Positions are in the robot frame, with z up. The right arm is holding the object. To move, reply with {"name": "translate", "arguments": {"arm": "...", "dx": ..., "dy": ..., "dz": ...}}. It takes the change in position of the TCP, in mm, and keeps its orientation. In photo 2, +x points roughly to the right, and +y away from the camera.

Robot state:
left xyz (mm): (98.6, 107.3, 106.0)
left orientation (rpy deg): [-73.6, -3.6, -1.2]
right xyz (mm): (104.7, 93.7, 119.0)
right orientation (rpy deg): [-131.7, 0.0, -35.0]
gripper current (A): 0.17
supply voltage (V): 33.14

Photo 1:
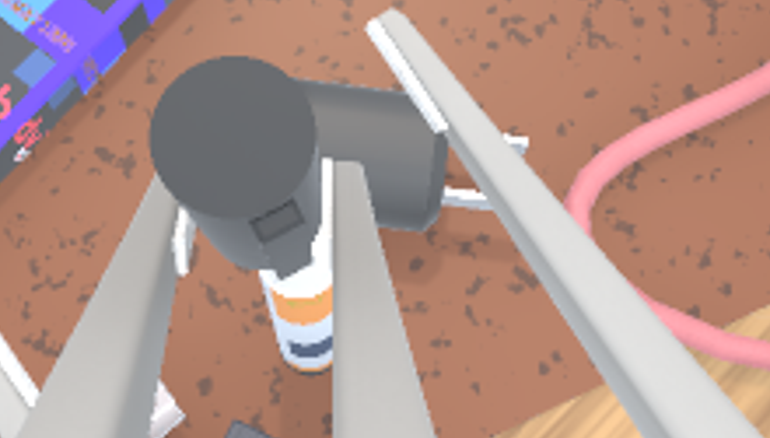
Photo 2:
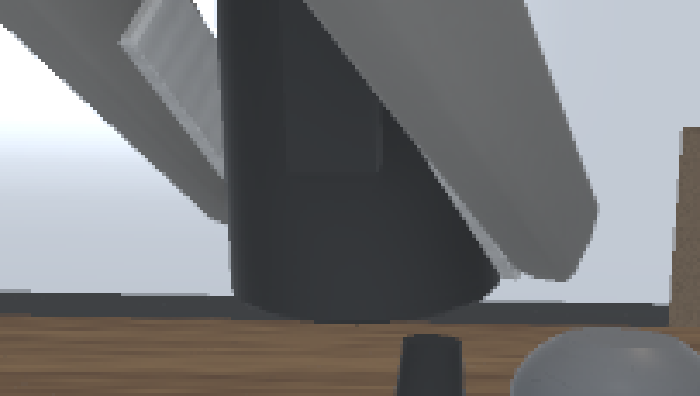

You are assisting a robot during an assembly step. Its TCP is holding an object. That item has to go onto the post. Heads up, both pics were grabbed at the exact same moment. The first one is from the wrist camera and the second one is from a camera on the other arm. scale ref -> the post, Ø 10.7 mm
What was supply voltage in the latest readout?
33.14 V
